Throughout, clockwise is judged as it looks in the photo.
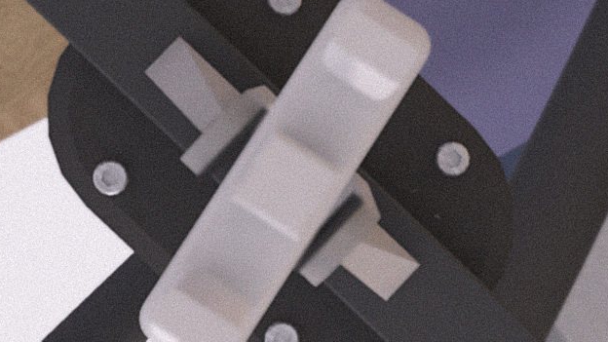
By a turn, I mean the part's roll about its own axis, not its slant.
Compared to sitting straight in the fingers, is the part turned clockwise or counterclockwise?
Counterclockwise

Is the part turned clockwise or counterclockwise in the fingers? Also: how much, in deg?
Counterclockwise, 11°
